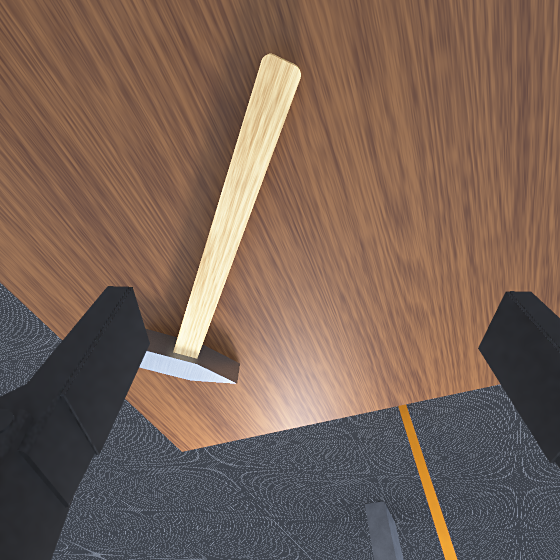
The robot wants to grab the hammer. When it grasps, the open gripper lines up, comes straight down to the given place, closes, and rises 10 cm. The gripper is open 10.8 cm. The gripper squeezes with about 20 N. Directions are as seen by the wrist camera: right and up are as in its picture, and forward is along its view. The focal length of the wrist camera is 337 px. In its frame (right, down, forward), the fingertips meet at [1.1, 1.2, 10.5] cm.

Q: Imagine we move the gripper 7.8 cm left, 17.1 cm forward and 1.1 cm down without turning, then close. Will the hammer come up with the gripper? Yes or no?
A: Yes

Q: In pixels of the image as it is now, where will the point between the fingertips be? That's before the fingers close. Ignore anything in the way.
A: [198, 308]
